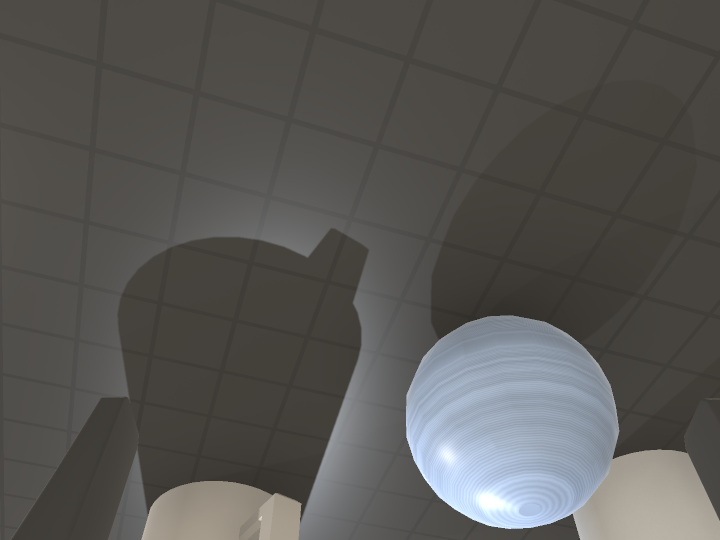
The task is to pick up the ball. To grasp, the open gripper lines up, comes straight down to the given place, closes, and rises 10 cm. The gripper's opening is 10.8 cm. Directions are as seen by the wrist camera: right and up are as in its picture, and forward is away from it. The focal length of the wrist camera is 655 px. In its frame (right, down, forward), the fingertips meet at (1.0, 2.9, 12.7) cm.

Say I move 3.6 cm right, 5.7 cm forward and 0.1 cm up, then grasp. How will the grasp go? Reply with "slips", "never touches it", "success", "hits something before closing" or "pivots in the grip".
slips

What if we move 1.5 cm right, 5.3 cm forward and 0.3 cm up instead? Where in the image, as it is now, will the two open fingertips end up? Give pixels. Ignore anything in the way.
(256, 361) and (649, 362)

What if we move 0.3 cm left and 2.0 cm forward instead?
(151, 396) and (634, 398)
